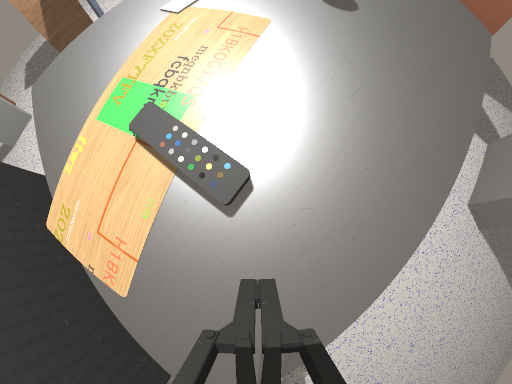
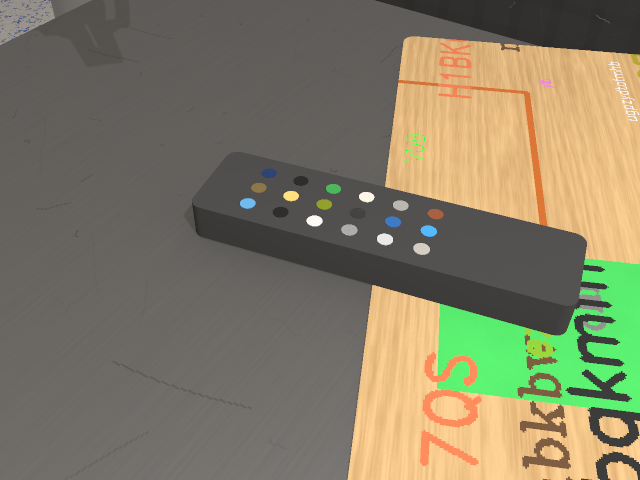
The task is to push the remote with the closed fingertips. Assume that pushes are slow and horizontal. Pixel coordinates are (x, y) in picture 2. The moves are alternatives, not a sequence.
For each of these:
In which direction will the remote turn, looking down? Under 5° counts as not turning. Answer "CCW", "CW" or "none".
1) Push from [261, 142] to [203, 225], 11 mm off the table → CCW
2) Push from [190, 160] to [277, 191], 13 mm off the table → none
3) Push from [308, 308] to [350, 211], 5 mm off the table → CW
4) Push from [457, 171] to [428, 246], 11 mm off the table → CW
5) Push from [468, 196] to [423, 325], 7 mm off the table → CW
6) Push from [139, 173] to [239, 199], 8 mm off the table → none
